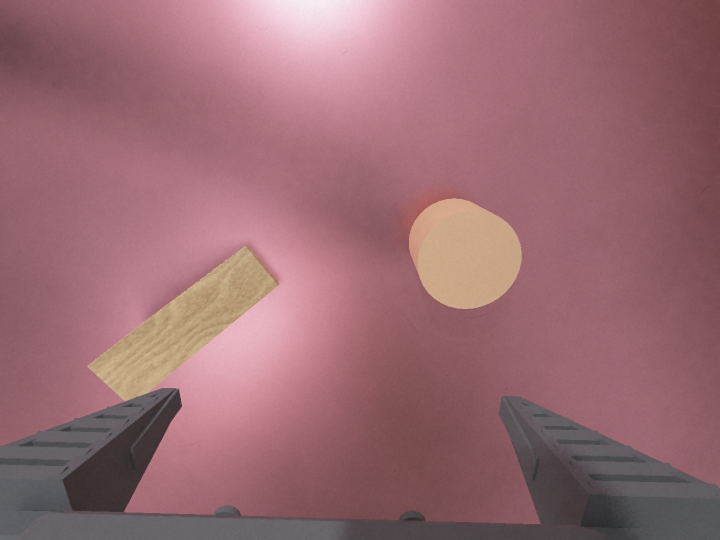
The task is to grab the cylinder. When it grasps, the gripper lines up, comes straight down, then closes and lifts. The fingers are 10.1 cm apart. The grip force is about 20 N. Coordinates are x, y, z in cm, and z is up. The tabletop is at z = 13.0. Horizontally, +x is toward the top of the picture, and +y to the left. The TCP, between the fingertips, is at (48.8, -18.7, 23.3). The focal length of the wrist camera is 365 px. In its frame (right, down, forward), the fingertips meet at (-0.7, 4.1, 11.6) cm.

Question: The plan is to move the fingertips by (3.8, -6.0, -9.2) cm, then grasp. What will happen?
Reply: It's held firmly, and lifts cleanly.

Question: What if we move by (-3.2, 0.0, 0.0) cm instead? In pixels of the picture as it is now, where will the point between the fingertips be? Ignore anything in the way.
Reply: (340, 478)

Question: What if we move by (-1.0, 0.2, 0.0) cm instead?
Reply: (333, 426)

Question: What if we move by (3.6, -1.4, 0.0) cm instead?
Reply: (385, 296)
